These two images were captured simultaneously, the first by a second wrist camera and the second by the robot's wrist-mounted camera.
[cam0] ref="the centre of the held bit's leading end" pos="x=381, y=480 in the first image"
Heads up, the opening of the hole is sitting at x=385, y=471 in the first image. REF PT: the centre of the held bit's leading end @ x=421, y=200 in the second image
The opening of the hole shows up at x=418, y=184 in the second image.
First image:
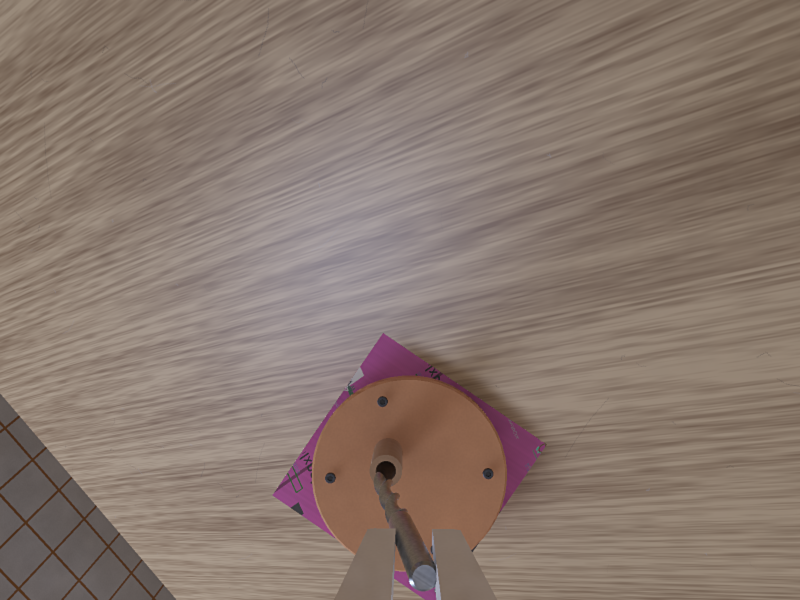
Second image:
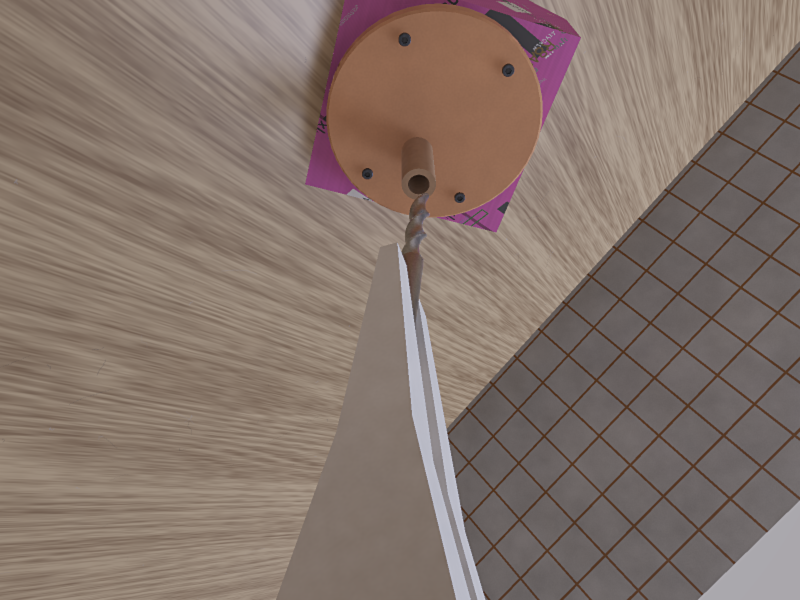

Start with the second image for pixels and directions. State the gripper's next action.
Swing the held bit's back end 5° right and 8° to the far side, pivoting on its leading end. Shift the held bit 1 mm left and 1 mm to the near side. Then push it straight in.
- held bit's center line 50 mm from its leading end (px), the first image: x=402, y=526
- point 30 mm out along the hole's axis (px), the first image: x=382, y=498
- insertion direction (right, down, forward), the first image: [0.01, -0.01, 1.00]
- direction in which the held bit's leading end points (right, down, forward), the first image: [-0.14, 0.03, 0.99]
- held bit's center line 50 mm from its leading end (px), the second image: x=410, y=268
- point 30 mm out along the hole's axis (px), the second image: x=421, y=229
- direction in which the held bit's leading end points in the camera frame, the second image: [0.09, -0.49, 0.87]
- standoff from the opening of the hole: 10 mm
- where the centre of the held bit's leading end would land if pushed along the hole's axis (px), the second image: x=420, y=186
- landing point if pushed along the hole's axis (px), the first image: x=382, y=472
